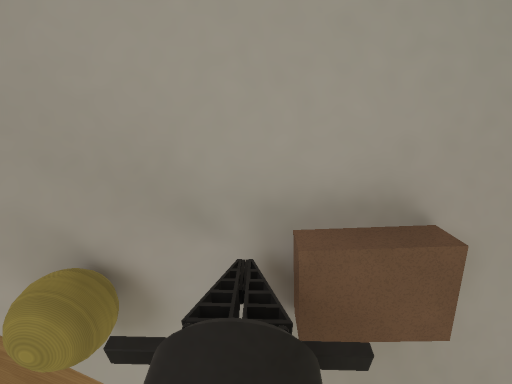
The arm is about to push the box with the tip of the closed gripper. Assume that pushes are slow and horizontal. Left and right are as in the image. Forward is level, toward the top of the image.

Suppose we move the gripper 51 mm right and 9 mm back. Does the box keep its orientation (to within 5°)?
Yes
